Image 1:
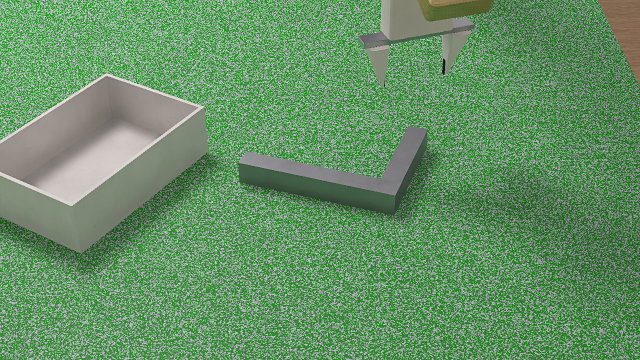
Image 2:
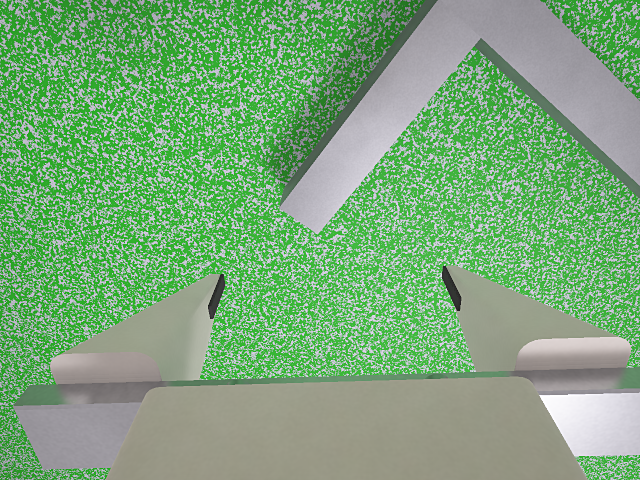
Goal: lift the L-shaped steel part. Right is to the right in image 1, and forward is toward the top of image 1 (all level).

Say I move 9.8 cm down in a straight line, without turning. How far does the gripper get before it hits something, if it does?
About 9.2 cm
